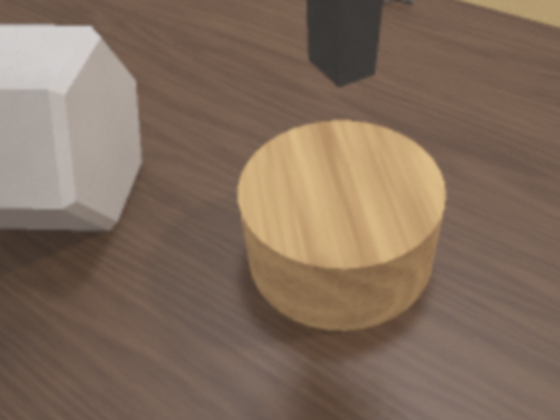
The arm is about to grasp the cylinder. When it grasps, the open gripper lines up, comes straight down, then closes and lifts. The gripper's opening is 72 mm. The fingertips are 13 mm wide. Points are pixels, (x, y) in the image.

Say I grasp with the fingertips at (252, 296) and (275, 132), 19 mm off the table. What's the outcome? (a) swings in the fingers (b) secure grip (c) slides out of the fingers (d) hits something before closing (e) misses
c
